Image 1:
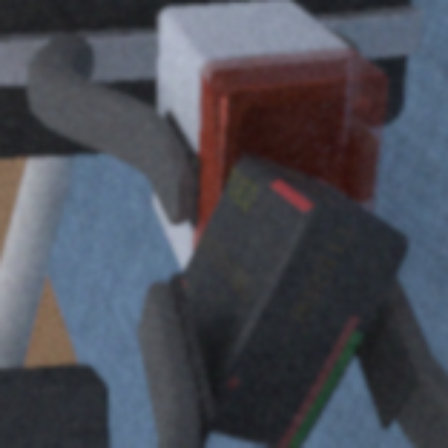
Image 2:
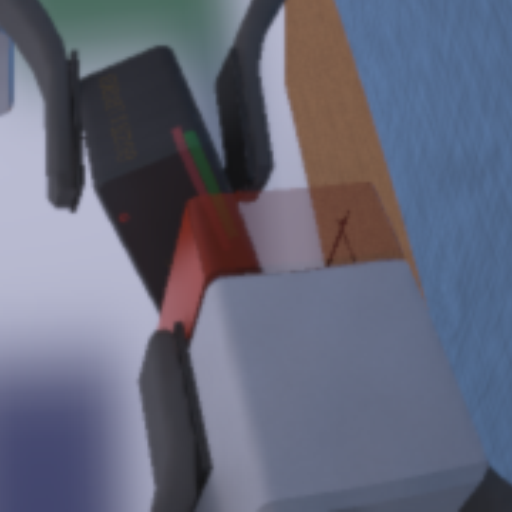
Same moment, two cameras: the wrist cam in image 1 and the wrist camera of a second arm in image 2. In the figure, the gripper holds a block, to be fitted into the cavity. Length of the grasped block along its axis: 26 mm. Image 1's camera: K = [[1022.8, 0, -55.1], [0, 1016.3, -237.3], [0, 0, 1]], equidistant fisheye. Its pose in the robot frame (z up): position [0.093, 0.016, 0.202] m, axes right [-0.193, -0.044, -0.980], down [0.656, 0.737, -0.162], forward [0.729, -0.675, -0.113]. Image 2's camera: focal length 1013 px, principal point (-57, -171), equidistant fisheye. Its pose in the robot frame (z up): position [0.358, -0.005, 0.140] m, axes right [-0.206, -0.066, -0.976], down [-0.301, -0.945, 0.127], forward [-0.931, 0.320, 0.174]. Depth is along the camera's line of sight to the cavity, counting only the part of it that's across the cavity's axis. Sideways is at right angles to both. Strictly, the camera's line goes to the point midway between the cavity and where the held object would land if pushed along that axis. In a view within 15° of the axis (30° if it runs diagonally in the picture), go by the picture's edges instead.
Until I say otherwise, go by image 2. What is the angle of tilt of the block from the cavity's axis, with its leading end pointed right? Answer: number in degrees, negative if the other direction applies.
2

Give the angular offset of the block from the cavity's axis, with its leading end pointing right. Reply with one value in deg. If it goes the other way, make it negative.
2

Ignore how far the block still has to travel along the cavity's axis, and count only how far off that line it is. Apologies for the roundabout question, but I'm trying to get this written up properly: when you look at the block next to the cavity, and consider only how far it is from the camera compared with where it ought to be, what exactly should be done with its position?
Move it farther from the camera

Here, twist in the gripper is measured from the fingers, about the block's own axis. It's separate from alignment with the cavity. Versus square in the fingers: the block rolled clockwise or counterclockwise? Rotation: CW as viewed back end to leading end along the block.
Clockwise

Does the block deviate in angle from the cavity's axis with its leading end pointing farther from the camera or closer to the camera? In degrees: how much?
Closer, 10°

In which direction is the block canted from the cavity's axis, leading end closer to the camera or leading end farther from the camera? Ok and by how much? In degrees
Closer, 10°

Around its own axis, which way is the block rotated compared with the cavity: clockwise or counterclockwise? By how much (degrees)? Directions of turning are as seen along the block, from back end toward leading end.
Clockwise, 26°

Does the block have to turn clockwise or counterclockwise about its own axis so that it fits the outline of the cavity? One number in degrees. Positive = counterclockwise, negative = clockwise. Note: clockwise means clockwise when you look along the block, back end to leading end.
26

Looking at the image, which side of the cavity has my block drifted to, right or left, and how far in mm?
Left, 7.2 mm

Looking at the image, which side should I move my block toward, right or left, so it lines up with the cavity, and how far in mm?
Right, 7.2 mm
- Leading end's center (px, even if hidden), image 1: (240, 265)
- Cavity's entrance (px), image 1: (299, 209)
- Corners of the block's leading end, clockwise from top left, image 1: (243, 156), (328, 187), (236, 366), (150, 339)
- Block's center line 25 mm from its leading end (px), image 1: (303, 333)
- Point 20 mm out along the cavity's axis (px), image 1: (349, 276)
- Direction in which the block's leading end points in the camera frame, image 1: [-0.03, 0.14, 0.99]
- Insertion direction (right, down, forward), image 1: [-0.01, -0.03, 1.00]
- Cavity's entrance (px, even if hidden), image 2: (253, 288)
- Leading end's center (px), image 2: (185, 242)
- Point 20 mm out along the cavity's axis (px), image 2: (223, 185)
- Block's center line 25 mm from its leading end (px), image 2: (156, 140)
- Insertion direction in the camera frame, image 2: [0.00, 0.43, -0.90]
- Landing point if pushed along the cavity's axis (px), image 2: (191, 267)
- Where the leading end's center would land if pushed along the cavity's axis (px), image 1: (232, 250)

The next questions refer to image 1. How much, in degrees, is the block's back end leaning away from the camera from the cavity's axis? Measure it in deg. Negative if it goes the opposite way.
-7
